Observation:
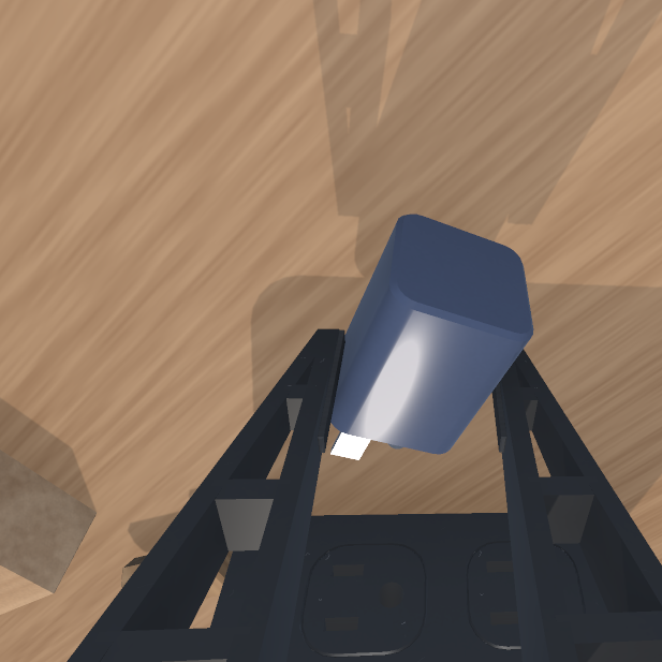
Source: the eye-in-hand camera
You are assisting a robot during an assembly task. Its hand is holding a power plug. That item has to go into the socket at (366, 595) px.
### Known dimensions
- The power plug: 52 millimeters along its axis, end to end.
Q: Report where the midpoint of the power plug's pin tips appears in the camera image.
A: (370,435)
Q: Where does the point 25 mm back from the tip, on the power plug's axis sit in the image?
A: (410,366)
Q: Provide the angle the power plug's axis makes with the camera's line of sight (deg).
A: 38
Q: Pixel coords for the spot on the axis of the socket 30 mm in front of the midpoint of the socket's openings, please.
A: (363,520)
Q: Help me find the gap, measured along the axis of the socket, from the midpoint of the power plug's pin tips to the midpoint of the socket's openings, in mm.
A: 38
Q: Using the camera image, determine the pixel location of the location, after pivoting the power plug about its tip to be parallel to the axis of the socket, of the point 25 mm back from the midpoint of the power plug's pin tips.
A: (368,351)
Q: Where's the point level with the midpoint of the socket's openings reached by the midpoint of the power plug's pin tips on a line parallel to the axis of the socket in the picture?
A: (373,535)
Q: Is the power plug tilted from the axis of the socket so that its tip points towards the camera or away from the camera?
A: away
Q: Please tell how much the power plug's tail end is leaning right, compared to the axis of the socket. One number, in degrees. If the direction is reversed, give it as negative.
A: +19
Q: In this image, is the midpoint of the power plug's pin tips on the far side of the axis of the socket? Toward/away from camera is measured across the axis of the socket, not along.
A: yes
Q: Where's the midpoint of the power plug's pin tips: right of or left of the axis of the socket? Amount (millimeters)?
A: 2 mm right
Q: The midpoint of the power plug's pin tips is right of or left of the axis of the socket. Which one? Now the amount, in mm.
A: 2 mm right
